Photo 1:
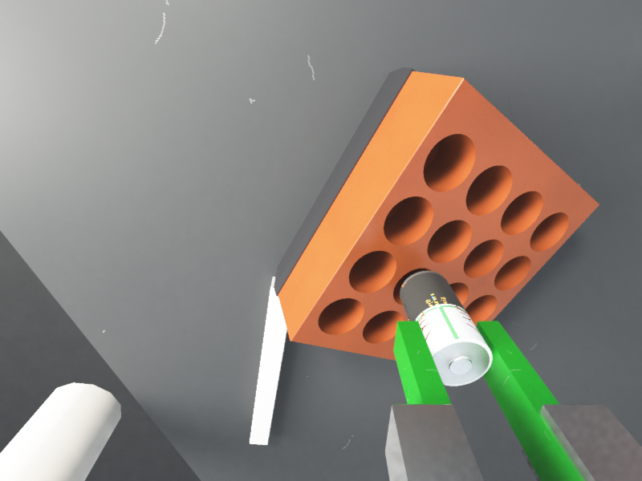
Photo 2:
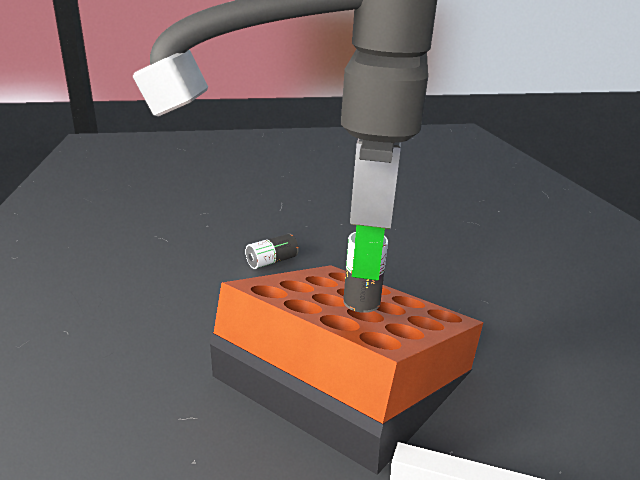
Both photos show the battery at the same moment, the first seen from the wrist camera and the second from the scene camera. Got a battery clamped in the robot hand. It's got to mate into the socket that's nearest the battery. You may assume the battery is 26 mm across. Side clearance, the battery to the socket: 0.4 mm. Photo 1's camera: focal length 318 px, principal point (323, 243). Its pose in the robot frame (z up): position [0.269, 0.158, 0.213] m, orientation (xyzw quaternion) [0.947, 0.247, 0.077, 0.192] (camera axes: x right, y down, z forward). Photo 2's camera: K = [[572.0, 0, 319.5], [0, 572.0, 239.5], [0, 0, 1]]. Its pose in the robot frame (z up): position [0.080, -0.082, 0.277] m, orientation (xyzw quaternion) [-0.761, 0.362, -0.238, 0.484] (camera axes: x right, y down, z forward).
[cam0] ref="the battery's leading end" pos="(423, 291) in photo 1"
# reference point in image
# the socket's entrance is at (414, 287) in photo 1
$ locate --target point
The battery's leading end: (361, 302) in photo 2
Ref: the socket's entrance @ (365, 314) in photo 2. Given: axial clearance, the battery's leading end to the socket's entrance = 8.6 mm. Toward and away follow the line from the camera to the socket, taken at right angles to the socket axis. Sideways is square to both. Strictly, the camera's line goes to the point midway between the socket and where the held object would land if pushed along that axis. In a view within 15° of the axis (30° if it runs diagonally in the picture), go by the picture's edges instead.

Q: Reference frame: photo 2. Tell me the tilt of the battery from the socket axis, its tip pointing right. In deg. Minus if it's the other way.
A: 5

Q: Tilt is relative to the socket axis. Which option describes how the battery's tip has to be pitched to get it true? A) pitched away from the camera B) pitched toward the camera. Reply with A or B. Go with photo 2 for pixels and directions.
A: B

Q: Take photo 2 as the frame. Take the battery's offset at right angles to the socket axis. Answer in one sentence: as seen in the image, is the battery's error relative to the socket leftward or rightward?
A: Its error is leftward.
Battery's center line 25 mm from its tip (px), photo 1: (439, 322)
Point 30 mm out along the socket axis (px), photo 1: (446, 325)
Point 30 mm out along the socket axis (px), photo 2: (374, 274)
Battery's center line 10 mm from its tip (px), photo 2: (363, 290)
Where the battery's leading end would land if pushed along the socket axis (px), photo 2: (359, 313)
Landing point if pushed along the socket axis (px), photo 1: (415, 281)
